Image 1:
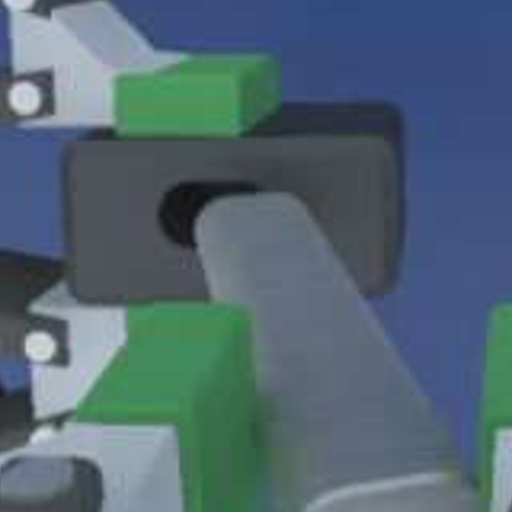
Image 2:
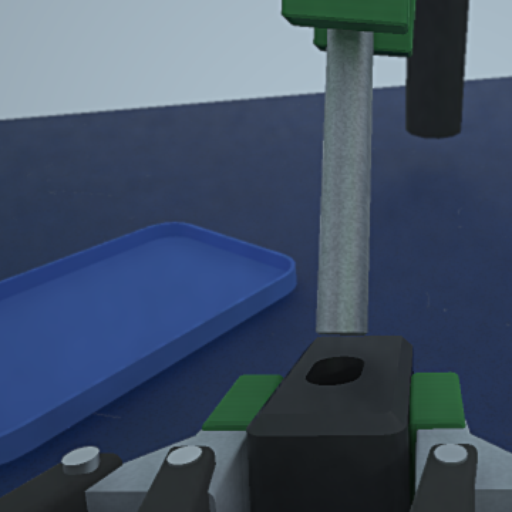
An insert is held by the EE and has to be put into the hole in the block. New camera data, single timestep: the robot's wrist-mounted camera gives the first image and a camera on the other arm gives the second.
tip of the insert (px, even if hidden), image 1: (252, 225)
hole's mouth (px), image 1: (215, 214)
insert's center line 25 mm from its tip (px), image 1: (277, 281)
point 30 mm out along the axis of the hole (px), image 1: (169, 277)
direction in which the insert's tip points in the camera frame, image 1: [-0.31, -0.14, 0.94]
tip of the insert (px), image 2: (342, 335)
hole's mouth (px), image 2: (336, 369)
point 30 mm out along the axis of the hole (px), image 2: (330, 211)
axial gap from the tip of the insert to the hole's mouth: 5.1 mm
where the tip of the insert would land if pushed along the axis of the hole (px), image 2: (343, 359)
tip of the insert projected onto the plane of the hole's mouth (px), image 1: (257, 216)
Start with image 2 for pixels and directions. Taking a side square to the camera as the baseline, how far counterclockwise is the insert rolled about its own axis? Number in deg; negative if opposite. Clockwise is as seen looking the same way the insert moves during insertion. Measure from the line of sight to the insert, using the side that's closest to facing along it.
-9
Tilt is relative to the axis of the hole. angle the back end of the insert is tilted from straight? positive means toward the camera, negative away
-15°
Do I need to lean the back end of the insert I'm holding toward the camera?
Yes.
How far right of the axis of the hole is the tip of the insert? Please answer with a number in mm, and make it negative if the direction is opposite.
1.4
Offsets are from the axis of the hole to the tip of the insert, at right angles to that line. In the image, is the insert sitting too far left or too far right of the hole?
Right
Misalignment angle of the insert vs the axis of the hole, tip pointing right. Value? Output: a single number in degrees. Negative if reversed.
-4
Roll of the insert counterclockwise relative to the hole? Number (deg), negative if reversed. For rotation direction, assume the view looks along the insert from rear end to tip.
0
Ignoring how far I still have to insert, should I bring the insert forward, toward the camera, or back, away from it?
I should bring it forward.
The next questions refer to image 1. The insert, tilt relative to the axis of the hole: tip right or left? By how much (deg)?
16 degrees left
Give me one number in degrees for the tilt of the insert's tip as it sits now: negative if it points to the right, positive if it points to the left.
+16°
